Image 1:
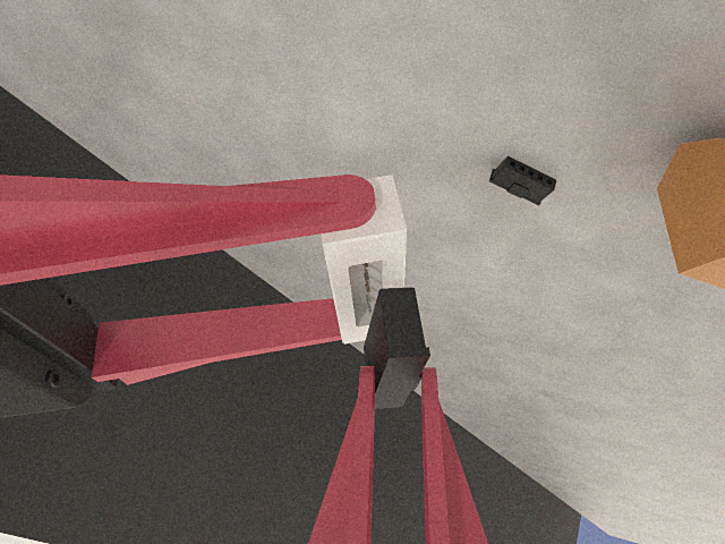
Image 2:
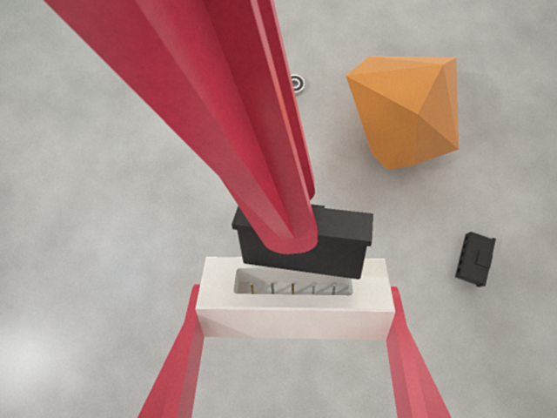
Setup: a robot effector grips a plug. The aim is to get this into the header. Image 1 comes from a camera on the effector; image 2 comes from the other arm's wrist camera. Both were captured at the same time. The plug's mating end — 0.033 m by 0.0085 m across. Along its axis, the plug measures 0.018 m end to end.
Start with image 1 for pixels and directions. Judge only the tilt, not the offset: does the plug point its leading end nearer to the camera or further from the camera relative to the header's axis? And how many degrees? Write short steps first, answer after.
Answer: If it were straight, the plug would be seen about 65° from end-on
It's seen about 64° from end-on
Its tail end leans 65 - 64 = 1° nearer to the camera, so its leading end points further from the camera
Answer: further, 1°

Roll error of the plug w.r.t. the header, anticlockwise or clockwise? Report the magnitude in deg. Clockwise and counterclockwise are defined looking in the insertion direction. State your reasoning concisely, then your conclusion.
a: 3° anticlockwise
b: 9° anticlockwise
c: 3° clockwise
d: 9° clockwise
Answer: Across its leading end, its midline runs from (370, 320) to (402, 319)
Matched to the header, that would run from (370, 321) to (403, 317)
So it's rolled about 9° clockwise
Answer: d

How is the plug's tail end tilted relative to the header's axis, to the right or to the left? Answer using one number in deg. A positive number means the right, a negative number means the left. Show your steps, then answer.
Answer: Leading end at (386, 319)
10 mm back along its center line: (392, 356)
If it were straight, that would be at (394, 356)
The difference has a component of 2.5 px to the left
At about 4.07 px/mm, that's 2.5 / 4.07 = 0.6 mm
Its tail end leans asin(0.6 / 10) = 3° that way, so its leading end points to the right
Answer: -3

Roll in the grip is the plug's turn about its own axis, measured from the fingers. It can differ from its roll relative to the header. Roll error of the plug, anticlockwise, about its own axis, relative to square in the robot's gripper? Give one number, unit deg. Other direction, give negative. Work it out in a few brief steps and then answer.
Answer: Across its leading end, its midline runs from (370, 320) to (402, 319)
Square in the fingers, that would run from (370, 322) to (403, 317)
So it's rolled about 10° clockwise
Answer: -10

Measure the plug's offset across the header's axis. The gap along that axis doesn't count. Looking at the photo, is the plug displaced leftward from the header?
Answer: No

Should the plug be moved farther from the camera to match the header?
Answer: No
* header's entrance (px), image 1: (370, 296)
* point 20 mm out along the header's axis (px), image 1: (385, 370)
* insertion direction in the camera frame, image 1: [-0.17, -0.85, 0.50]
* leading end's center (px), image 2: (302, 259)
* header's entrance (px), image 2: (292, 281)
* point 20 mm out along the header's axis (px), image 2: (292, 234)
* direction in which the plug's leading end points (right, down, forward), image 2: [0.04, 0.67, 0.74]
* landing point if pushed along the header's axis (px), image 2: (302, 272)
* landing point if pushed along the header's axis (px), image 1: (382, 299)
